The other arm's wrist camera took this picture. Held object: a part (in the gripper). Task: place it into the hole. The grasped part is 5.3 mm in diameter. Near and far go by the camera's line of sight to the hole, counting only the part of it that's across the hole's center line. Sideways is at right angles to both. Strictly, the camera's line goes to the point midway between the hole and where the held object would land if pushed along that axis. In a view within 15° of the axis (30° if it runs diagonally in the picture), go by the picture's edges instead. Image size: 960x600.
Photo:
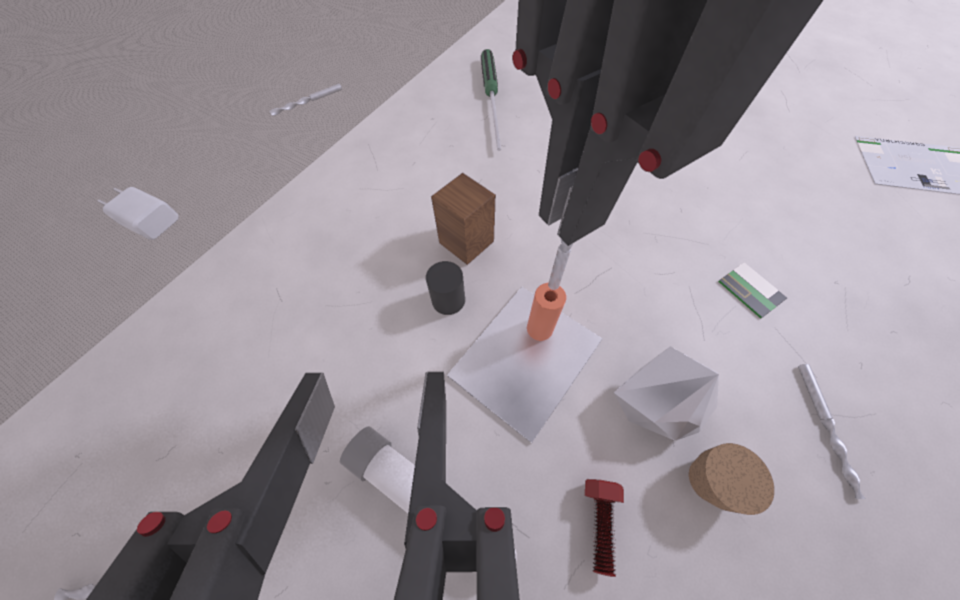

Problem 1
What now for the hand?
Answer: It's lined up and straight, so slide it straight in.
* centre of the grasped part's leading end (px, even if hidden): (553, 285)
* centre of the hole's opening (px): (550, 295)
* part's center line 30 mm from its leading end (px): (565, 247)
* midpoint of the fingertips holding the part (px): (571, 219)
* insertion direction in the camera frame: [0.01, 0.48, 0.88]
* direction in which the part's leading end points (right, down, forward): [0.02, 0.48, 0.88]
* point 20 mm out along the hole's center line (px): (557, 273)
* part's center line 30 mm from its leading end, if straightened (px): (565, 247)
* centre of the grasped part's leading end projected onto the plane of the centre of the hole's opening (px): (550, 295)
